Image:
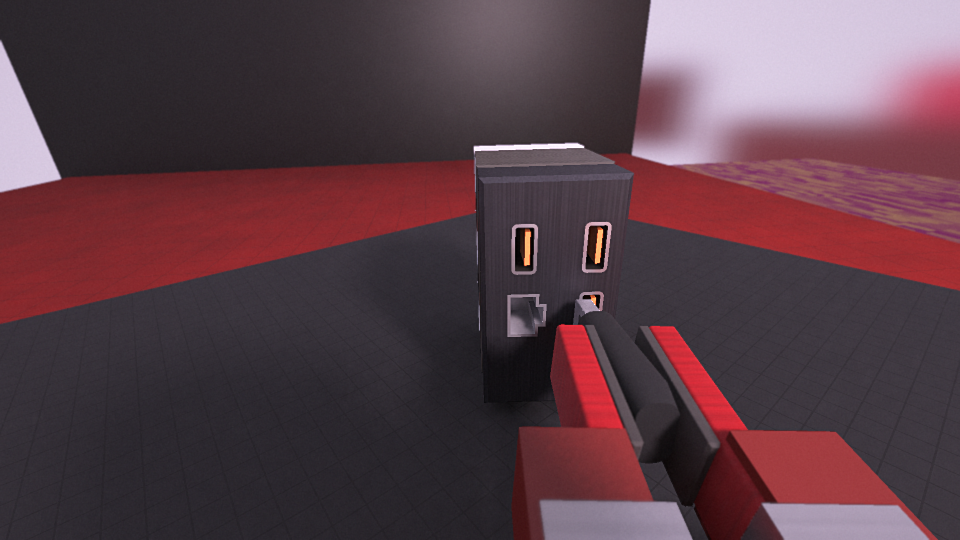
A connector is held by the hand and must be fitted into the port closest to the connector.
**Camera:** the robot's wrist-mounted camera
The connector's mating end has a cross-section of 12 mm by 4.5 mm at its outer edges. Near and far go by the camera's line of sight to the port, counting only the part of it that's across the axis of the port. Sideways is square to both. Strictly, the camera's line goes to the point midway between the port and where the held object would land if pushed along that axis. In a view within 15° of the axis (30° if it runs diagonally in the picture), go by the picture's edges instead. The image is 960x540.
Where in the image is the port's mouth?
(589, 314)
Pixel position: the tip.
(581, 319)
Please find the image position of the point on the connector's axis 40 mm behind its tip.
(637, 406)
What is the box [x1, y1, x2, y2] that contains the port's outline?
[579, 294, 600, 332]
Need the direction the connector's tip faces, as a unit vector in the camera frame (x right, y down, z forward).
[-0.02, -0.32, 0.95]
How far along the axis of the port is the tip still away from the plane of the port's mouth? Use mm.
3.6 mm
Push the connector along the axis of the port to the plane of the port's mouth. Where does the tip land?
(578, 312)
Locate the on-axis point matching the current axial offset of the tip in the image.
(593, 320)
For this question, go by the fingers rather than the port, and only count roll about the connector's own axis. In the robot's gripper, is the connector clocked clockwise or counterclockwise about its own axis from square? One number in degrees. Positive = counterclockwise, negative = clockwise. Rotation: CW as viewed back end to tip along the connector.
0
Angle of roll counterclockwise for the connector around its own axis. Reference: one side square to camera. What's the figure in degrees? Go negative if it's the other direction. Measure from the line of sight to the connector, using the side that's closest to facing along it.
-35
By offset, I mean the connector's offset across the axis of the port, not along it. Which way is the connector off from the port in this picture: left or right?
left
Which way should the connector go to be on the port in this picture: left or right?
right
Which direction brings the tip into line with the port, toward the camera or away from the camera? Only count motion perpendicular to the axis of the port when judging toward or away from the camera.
Away
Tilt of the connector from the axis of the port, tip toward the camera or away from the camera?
Away
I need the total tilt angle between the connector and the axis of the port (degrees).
5°
